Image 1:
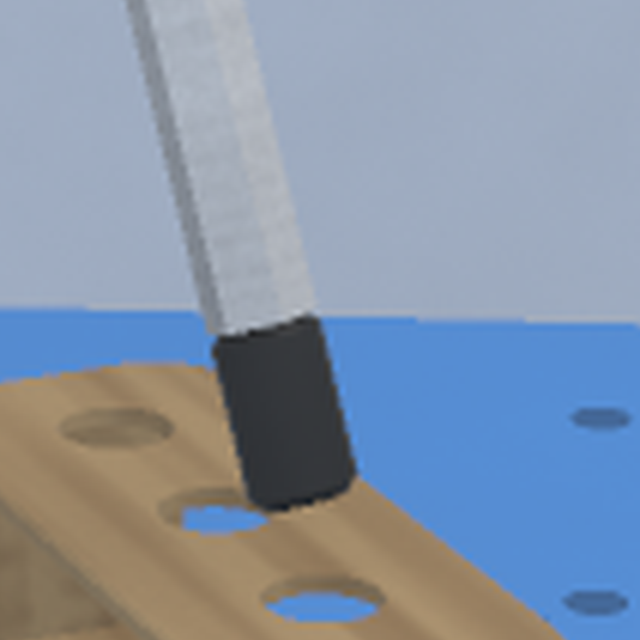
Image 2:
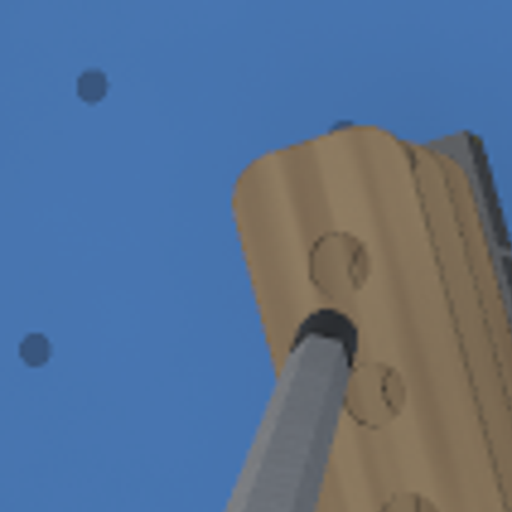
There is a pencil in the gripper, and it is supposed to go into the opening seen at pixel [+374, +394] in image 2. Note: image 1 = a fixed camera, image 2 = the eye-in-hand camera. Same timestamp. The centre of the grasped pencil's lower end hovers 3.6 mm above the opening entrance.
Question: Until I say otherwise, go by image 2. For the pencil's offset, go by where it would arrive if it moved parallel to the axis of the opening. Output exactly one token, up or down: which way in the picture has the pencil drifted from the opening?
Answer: up
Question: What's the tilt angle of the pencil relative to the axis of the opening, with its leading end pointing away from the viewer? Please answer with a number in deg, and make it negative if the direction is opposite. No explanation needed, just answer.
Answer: 11
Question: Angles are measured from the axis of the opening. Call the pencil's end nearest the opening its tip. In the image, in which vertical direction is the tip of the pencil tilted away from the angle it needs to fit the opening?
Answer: Up
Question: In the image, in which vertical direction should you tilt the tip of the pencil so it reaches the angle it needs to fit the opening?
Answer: Down
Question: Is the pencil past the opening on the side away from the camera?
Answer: Yes
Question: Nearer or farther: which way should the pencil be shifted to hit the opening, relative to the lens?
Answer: Nearer
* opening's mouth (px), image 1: [215, 510]
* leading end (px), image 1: [306, 500]
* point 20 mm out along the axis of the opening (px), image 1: [218, 253]
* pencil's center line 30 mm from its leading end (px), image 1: [208, 98]
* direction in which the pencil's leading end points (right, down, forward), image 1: [0.25, 0.96, 0.15]
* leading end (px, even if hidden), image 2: [328, 337]
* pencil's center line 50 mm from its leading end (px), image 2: [287, 460]
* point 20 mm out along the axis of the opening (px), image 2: [329, 400]
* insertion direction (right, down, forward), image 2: [0.22, 0.04, 0.97]
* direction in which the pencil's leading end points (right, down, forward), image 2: [0.00, -0.21, 0.98]
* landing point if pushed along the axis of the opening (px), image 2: [336, 336]
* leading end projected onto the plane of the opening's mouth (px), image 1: [305, 545]
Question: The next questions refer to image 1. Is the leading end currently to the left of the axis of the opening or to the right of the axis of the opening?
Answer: right
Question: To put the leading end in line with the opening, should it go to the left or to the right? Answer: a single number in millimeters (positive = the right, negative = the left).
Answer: -6.6
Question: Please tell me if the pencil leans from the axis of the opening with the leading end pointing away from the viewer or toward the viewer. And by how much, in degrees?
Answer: toward, 13°
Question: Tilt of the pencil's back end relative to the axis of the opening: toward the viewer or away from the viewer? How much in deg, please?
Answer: away, 13°
